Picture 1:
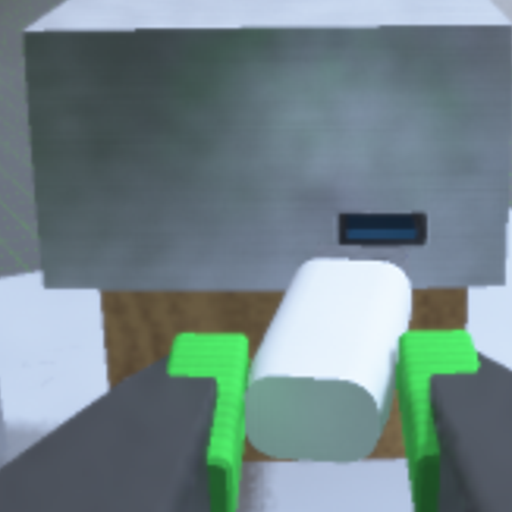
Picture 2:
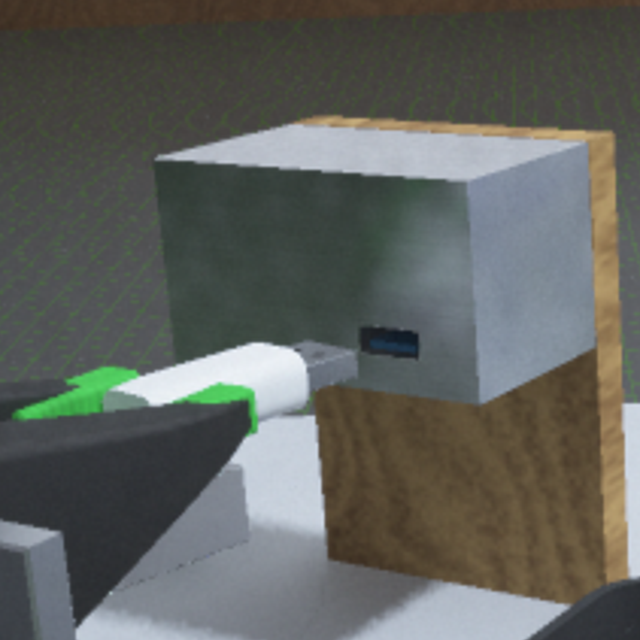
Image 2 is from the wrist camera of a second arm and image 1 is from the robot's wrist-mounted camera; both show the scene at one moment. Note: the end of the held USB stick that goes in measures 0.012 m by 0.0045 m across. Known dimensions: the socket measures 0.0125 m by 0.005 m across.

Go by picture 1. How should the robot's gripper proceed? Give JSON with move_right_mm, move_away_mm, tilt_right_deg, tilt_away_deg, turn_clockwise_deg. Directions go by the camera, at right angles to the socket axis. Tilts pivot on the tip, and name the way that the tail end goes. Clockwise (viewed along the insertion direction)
{"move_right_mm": 3.0, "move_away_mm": 0.5, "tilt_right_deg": 9, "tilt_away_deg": 1, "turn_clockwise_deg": 0}
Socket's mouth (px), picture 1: (382, 230)
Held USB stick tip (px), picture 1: (363, 261)
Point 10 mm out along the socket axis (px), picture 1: (386, 256)
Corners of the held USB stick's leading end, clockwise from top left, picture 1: (318, 243), (409, 247), (409, 279), (318, 274)
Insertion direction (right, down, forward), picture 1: [-0.01, -0.22, 0.98]
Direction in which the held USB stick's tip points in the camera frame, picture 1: [0.15, -0.21, 0.97]
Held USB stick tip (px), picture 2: (333, 358)
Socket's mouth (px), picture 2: (389, 342)
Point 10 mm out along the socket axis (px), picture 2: (354, 357)
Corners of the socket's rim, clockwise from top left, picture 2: (358, 325), (418, 332), (420, 360), (361, 353)
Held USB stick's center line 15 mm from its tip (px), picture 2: (265, 379)
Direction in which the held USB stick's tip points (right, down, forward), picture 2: [0.62, -0.27, 0.74]
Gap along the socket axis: 11.9 mm
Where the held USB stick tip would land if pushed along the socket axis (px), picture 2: (375, 340)
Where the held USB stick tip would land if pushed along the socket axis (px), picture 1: (360, 229)

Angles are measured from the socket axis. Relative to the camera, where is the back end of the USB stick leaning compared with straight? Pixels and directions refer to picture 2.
Away from the camera

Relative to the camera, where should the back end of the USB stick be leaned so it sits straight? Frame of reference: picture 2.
Toward the camera
